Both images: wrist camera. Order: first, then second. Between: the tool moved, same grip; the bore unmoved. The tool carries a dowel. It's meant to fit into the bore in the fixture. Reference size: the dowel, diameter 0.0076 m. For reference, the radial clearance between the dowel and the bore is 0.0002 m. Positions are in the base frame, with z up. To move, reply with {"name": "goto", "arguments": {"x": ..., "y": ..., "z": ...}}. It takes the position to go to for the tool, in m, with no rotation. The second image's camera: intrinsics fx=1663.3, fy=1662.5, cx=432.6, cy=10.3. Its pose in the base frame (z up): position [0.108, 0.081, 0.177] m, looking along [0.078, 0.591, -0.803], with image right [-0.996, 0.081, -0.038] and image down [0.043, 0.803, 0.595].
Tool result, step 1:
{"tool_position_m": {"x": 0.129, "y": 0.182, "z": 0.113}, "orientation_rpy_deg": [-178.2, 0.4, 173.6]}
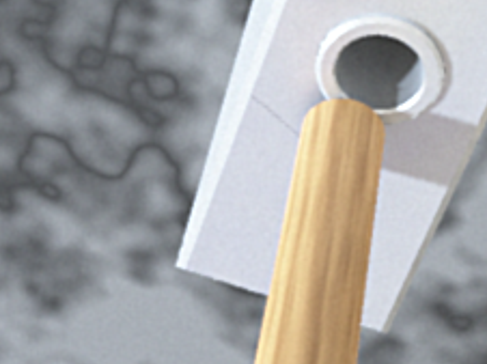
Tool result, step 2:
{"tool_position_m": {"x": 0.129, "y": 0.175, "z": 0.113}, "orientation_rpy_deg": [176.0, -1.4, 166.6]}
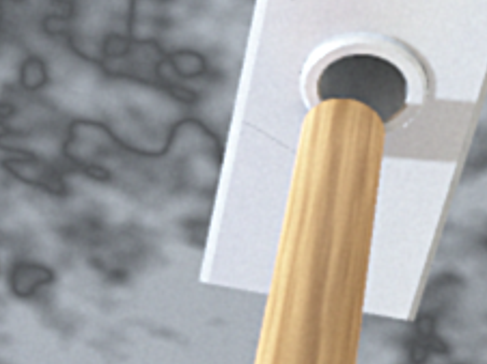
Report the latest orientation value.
[176.0, -1.4, 166.6]
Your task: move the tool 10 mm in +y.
{"name": "goto", "arguments": {"x": 0.129, "y": 0.185, "z": 0.113}}
